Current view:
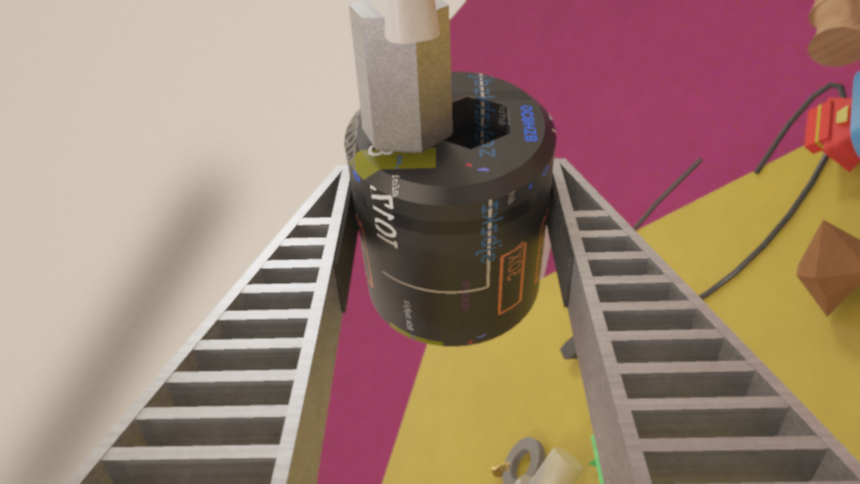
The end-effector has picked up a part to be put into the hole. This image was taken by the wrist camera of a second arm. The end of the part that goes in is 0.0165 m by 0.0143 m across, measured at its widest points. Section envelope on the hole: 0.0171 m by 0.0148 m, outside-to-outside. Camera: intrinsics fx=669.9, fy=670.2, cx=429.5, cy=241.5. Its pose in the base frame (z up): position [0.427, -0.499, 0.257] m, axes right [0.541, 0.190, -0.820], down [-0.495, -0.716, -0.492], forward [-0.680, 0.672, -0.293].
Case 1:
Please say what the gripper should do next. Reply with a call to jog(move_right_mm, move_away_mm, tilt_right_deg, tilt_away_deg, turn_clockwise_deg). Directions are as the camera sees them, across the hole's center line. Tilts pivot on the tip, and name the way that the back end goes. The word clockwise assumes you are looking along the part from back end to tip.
jog(11.4, 5.4, 0, -11, 20)

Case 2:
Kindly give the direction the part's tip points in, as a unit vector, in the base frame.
[-0.77, -0.19, -0.61]

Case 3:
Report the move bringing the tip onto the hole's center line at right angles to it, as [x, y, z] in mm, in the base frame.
[5.9, 7.6, -8.2]

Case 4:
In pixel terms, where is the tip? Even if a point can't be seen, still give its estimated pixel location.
[407, 134]

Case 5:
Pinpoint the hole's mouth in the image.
[469, 120]

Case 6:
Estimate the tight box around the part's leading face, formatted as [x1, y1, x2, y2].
[366, 117, 448, 152]

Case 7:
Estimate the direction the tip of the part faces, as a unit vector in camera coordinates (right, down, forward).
[0.05, 0.82, 0.57]

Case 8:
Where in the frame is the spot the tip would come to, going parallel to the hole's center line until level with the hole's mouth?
[407, 141]

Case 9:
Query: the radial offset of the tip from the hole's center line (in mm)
12.6
